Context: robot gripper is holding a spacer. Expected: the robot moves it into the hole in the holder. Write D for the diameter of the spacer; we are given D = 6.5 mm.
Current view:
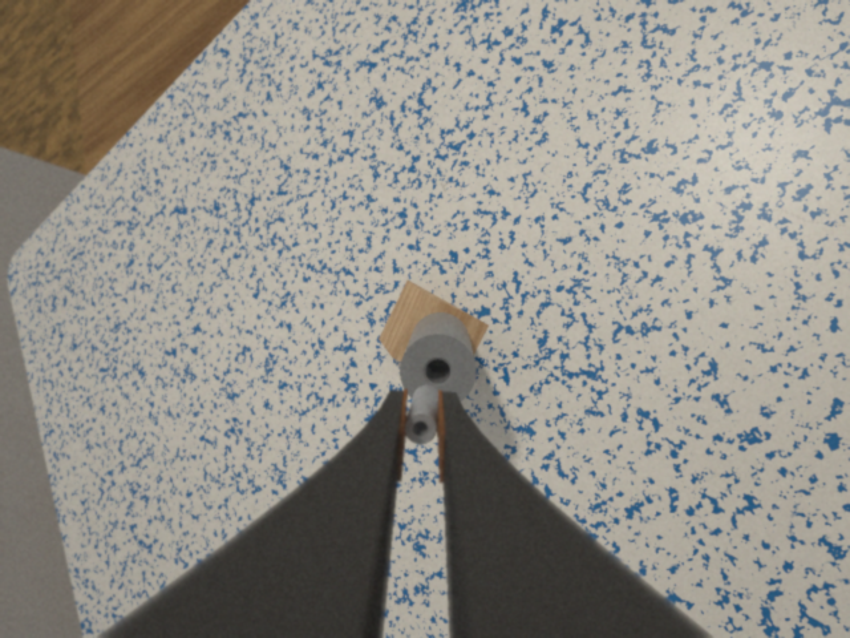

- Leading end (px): [426, 398]
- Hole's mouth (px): [437, 371]
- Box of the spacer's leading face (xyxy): [413, 385, 439, 411]
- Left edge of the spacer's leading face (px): [413, 398]
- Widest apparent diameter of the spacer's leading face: 27 px
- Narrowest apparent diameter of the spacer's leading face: 26 px
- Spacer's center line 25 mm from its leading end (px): [421, 424]
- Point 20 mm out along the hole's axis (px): [436, 389]
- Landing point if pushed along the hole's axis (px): [428, 383]

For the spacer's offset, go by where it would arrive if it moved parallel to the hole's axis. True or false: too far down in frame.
True

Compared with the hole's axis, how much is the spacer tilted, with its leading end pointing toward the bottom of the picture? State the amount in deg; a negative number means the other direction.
2.2

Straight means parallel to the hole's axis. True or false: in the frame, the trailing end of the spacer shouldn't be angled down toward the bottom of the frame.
False
